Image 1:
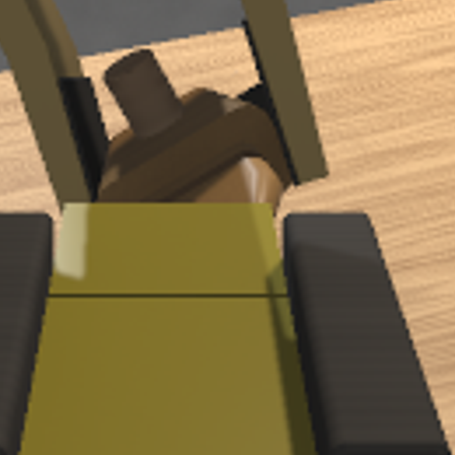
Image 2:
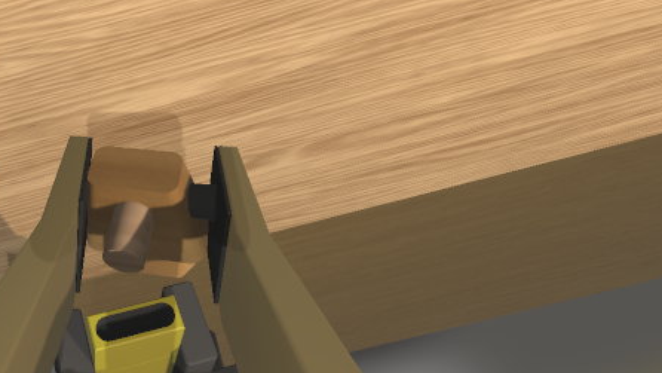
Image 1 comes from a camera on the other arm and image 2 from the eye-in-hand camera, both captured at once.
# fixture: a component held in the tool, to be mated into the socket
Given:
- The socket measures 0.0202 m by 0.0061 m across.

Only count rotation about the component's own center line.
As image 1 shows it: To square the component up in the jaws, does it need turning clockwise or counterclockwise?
clockwise
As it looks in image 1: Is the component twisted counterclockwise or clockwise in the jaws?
counterclockwise
